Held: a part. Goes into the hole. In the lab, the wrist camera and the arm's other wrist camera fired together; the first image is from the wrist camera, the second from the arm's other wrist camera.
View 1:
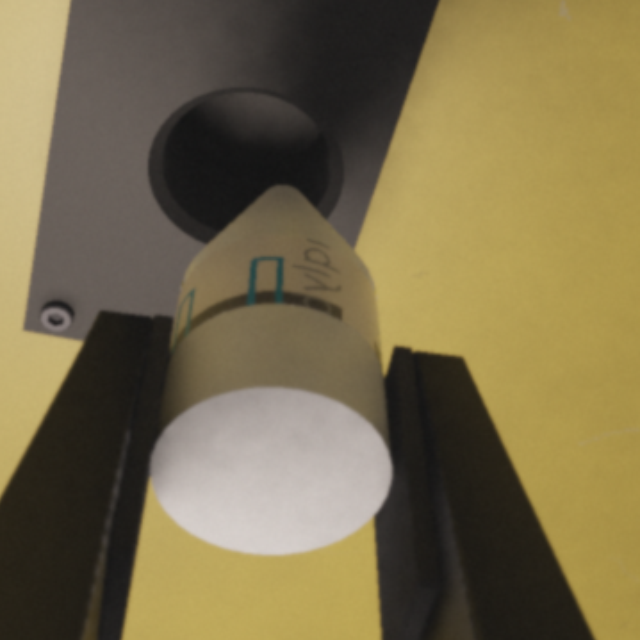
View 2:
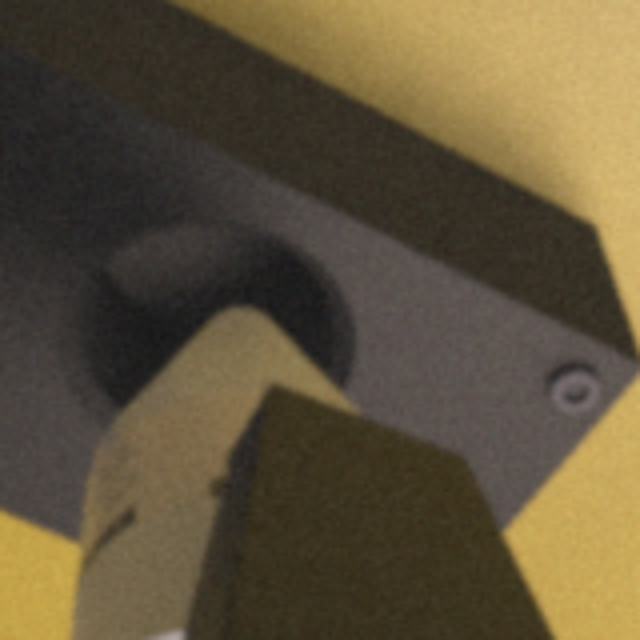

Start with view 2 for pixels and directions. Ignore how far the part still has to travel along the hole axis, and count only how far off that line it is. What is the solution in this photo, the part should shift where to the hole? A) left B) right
A
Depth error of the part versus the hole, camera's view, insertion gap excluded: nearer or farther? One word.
nearer
